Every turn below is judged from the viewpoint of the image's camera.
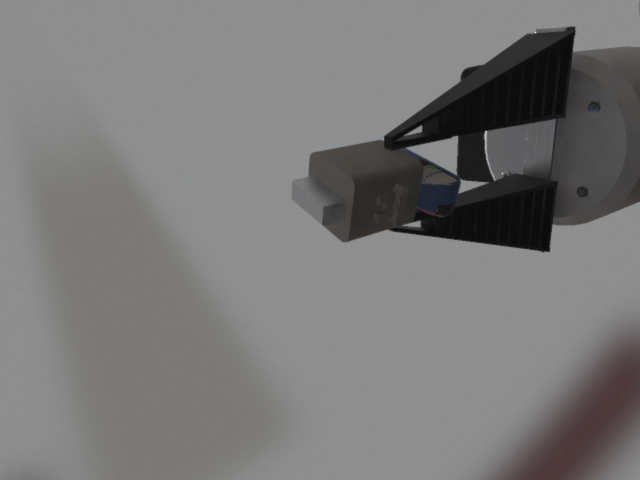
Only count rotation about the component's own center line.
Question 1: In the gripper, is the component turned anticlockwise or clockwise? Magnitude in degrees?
13.5° clockwise

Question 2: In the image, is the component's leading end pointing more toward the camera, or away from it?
toward
